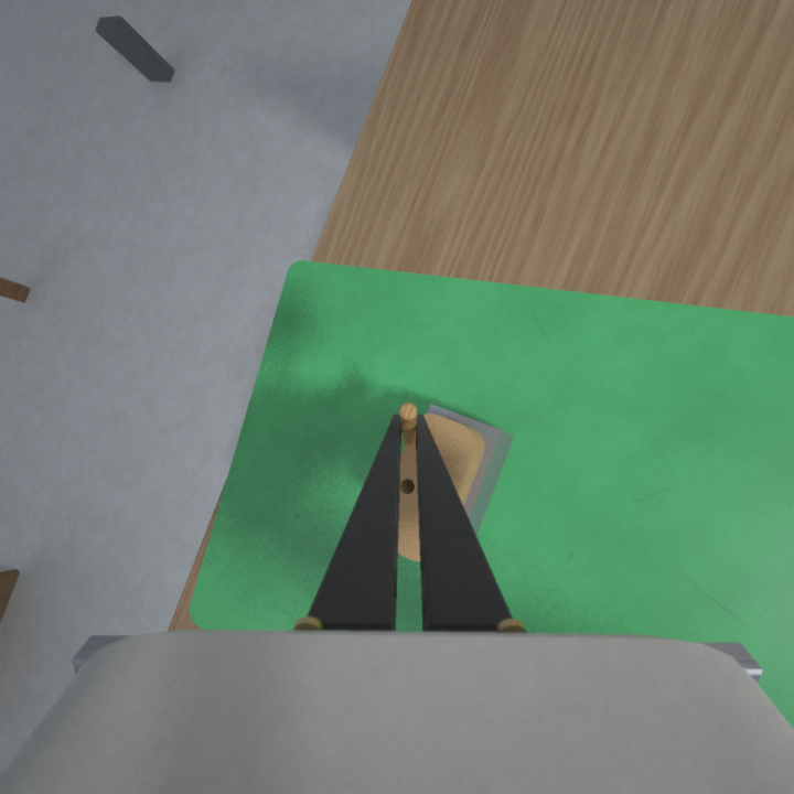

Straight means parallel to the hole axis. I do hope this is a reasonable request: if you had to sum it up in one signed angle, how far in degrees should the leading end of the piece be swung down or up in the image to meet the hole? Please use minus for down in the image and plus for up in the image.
+6.8°
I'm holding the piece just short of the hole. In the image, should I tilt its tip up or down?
Up
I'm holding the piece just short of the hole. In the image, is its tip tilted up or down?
Down
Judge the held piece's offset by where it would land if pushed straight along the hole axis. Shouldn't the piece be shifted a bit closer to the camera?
No
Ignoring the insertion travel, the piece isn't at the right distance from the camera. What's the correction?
Move it farther from the camera.
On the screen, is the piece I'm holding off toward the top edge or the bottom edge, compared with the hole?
top
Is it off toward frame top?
Yes
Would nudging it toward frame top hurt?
Yes
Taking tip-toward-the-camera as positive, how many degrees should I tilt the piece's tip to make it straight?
20.9 degrees
